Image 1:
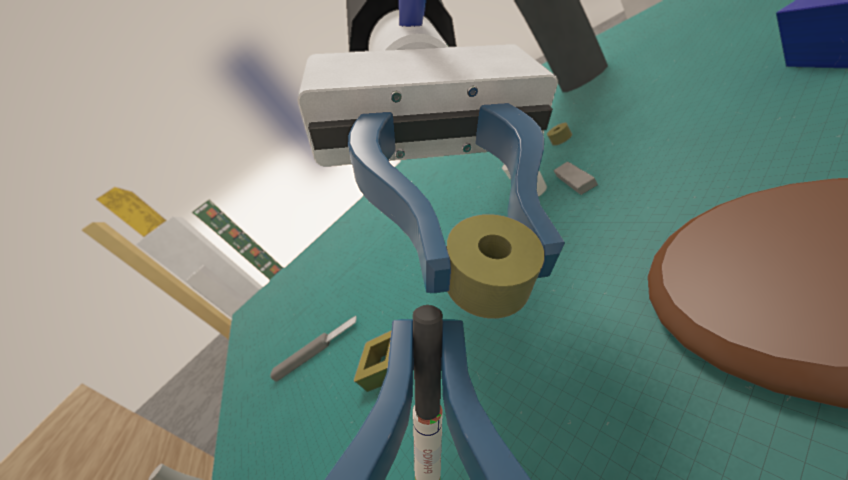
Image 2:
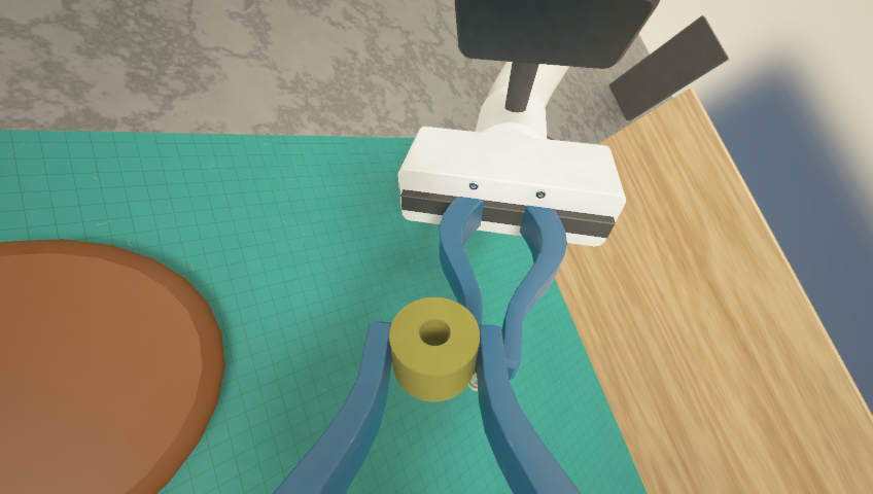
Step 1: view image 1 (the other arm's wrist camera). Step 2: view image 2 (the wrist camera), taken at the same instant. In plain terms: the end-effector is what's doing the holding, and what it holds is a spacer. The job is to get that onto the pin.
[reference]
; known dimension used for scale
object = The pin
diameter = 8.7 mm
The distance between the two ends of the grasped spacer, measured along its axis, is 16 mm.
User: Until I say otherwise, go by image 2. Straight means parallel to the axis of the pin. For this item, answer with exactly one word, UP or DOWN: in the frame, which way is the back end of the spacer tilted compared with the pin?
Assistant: UP
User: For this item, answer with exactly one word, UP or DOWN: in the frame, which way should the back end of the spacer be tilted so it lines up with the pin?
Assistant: DOWN
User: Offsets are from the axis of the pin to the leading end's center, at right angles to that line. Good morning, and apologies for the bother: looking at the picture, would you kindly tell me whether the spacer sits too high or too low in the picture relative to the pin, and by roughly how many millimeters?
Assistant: Too low, by 5.6 mm
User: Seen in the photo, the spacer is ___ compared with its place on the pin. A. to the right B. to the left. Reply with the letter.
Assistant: B
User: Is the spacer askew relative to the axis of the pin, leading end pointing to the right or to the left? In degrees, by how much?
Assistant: 4° left
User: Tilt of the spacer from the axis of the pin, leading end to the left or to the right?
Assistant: left
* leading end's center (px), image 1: [486, 281]
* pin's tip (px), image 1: [427, 312]
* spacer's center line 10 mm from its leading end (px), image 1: [491, 260]
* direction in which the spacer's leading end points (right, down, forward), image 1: [0.00, 0.70, 0.72]
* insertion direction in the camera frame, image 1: [0.00, 0.91, 0.42]
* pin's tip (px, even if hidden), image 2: [492, 345]
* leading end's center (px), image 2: [434, 360]
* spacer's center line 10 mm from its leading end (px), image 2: [434, 343]
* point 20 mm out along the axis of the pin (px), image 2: [499, 330]
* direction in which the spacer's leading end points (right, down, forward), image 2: [-0.03, 0.76, 0.65]
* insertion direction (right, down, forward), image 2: [0.04, 0.49, 0.87]
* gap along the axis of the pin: 4.6 mm
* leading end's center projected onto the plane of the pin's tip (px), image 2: [434, 363]
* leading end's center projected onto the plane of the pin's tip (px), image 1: [485, 293]
